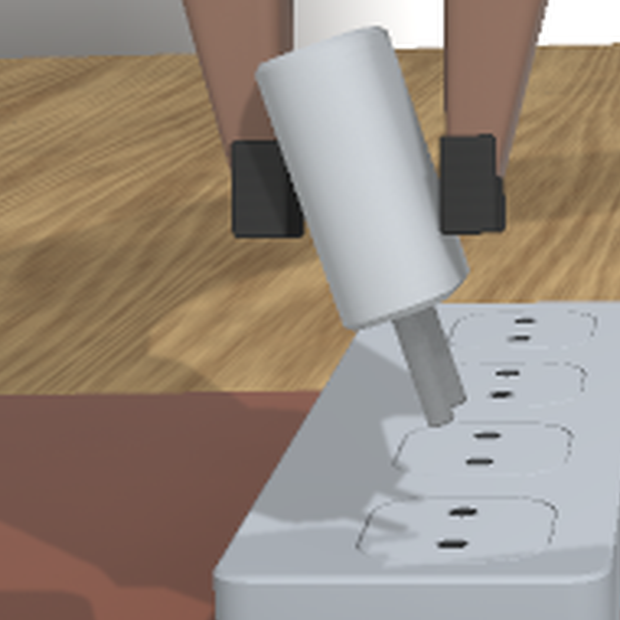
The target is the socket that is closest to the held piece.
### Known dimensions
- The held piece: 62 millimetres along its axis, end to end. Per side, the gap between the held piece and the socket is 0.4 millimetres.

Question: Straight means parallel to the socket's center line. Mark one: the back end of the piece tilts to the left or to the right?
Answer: left
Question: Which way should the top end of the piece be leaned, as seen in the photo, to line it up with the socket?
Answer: Right
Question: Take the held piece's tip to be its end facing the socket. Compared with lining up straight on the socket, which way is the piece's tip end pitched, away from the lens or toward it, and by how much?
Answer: Toward the lens, 7°
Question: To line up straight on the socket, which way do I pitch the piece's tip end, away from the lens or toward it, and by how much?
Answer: Away from the lens, 7°
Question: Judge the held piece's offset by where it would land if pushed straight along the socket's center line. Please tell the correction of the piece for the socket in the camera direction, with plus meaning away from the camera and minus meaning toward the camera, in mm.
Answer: +6 mm
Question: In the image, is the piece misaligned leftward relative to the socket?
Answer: Yes
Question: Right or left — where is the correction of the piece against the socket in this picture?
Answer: Right
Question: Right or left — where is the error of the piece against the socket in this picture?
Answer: Left
